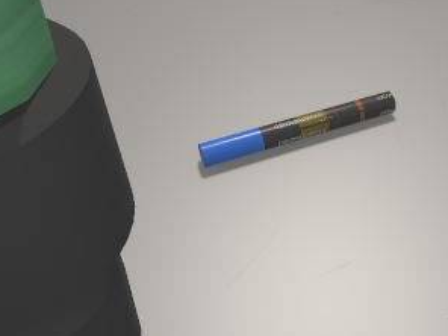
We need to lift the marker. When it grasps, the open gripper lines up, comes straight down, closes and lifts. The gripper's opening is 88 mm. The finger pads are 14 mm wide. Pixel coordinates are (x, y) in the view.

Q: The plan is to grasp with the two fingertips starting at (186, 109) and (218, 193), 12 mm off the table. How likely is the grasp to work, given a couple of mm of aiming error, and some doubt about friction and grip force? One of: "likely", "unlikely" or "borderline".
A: borderline
